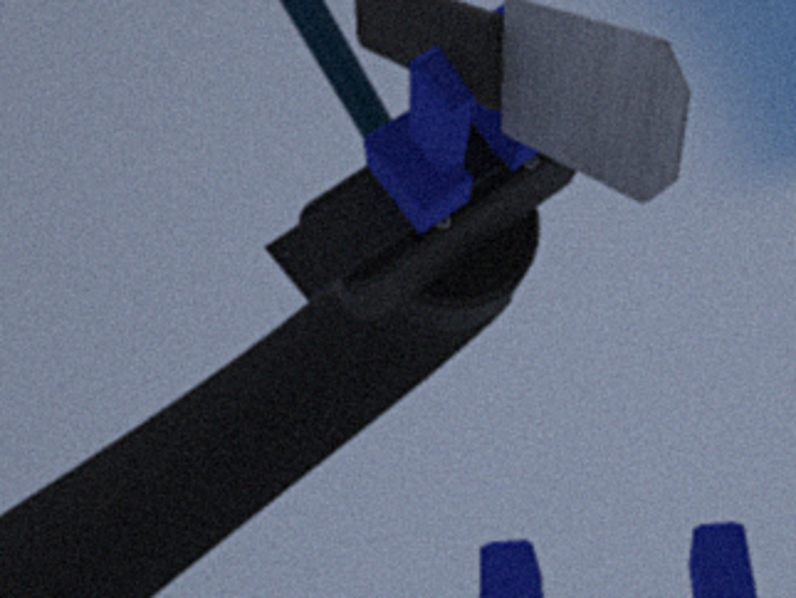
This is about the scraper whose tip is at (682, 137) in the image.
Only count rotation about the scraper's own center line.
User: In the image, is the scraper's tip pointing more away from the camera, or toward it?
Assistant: toward

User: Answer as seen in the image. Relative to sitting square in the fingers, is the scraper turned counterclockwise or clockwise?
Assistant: clockwise

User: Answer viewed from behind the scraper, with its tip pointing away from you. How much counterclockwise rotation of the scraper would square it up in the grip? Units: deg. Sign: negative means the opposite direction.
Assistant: -29

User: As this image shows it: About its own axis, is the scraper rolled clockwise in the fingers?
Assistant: yes
